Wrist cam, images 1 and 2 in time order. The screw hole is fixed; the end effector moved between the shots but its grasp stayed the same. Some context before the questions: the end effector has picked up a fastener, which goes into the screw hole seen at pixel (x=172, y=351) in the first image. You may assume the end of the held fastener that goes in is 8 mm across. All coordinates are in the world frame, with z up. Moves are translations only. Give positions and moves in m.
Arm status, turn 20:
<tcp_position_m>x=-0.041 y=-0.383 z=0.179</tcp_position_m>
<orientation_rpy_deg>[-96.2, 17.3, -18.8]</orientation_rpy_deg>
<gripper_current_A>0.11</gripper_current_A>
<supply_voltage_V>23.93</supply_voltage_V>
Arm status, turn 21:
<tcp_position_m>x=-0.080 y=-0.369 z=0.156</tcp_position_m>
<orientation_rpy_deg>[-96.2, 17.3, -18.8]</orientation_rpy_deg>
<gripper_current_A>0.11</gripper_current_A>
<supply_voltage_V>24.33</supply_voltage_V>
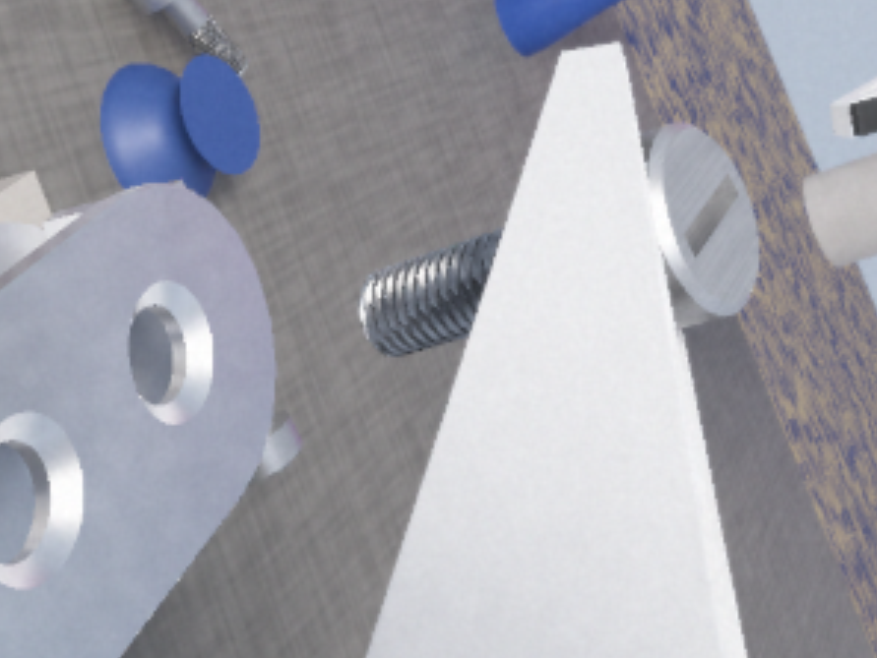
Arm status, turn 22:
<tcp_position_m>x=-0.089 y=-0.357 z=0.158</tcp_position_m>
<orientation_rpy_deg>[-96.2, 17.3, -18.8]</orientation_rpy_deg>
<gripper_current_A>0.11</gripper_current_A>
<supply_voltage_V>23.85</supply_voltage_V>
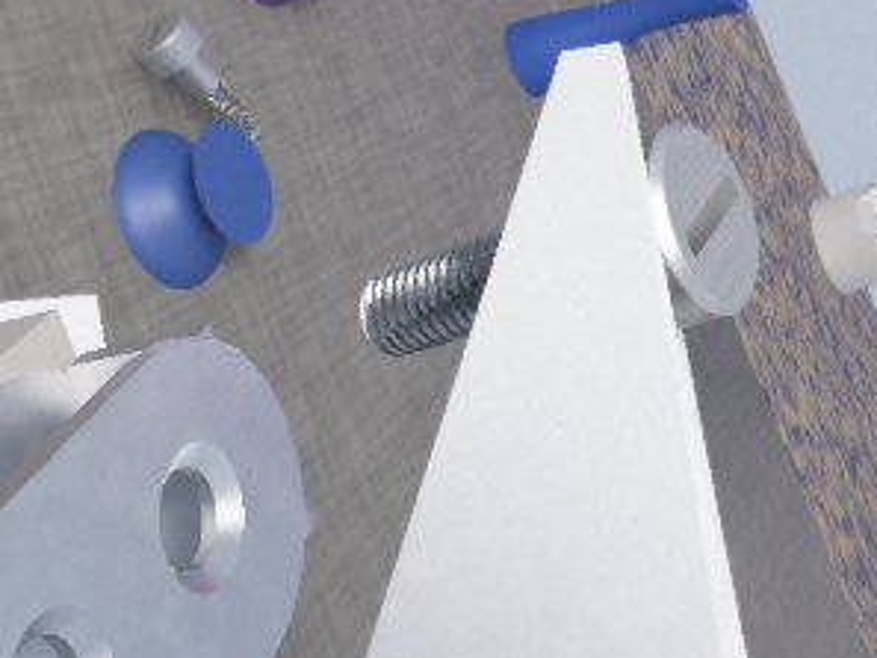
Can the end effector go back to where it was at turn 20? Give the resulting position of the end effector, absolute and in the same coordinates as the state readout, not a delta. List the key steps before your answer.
Now at x=-0.089 y=-0.357 z=0.158
Move by x=0.048 y=-0.026 z=0.021
x: -0.089 + 0.048 = -0.041
y: -0.357 - 0.026 = -0.383
z: 0.158 + 0.021 = 0.179
Final answer: x=-0.041 y=-0.383 z=0.179
